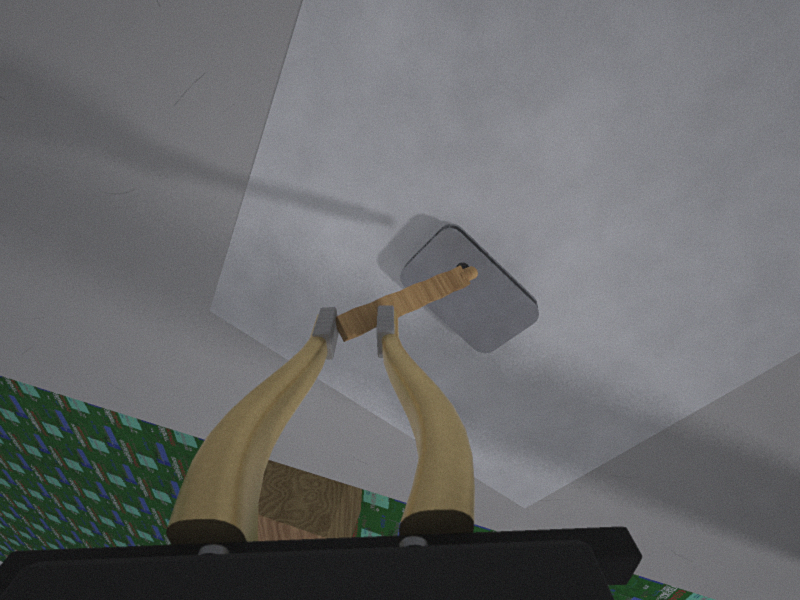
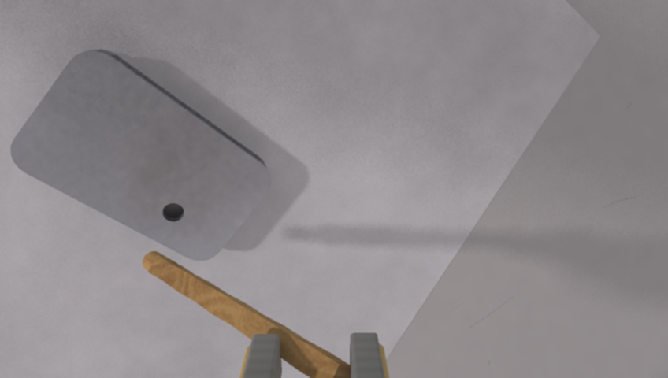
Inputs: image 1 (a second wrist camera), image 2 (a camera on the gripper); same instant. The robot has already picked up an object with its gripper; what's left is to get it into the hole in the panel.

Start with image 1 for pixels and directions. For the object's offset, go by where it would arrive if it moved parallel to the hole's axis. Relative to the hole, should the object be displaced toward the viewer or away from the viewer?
Away from the viewer

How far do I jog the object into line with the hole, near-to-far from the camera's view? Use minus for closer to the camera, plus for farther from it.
+8.4 mm

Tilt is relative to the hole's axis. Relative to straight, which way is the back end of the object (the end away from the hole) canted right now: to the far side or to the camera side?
Far side

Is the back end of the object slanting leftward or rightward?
It slants leftward.

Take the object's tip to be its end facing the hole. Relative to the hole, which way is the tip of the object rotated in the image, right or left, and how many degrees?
Right, 34.5 degrees

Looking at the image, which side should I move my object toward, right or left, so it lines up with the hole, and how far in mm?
Left, 5.8 mm
